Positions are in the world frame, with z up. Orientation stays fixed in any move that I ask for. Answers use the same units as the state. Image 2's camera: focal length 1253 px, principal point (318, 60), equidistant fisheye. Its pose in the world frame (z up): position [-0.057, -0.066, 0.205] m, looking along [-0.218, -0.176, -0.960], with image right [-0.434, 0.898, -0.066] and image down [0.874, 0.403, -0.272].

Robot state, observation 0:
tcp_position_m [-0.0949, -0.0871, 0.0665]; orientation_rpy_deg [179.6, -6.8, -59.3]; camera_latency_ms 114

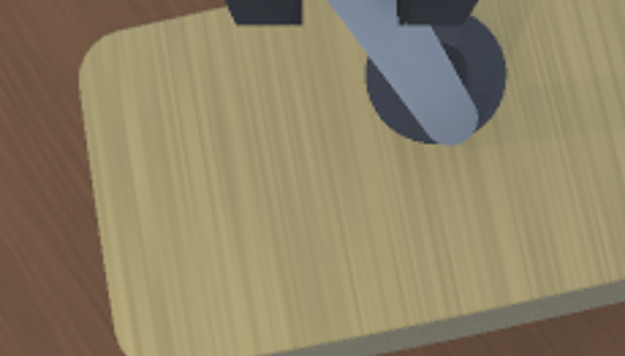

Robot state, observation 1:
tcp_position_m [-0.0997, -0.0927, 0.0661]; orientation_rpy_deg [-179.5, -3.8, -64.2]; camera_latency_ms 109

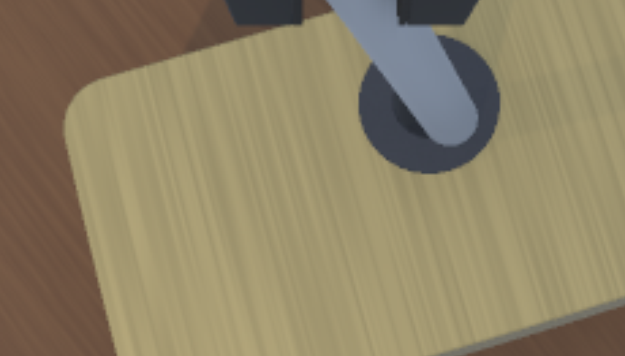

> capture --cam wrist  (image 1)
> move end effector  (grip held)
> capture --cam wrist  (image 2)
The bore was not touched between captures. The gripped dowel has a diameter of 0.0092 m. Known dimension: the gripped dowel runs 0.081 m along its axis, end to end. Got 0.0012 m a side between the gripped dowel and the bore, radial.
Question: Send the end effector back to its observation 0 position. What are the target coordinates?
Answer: [-0.0949, -0.0871, 0.0665]
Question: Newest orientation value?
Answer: [-179.5, -3.8, -64.2]
